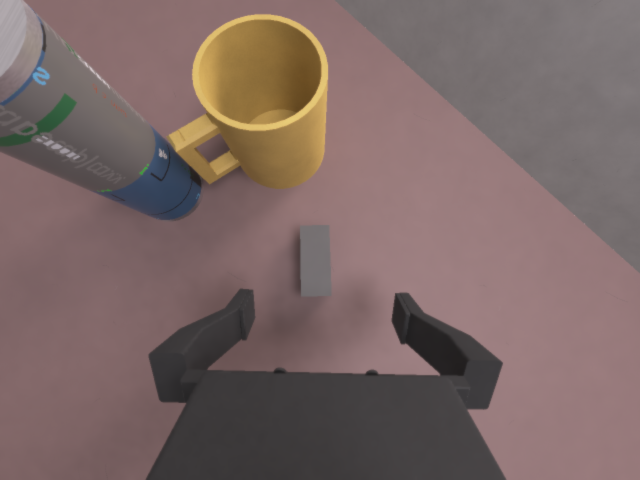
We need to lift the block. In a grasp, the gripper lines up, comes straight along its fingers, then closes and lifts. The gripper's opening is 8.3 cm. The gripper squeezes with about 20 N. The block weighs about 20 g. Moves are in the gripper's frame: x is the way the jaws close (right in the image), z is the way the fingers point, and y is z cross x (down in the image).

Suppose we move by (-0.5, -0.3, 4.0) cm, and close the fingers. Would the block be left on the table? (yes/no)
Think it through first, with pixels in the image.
Open fingertips: (260, 269) and (371, 272)
Their height above the table: 1.2 cm
Way in: clear.
The fingers overlap it by 1.4 cm from their tips.
Width at the pads: 2.2 cm
Once gripped, the pads press on it head-on.
Weight: about 20 g
Center of mass: (315, 261)
The pads can hold that.
Answer: no
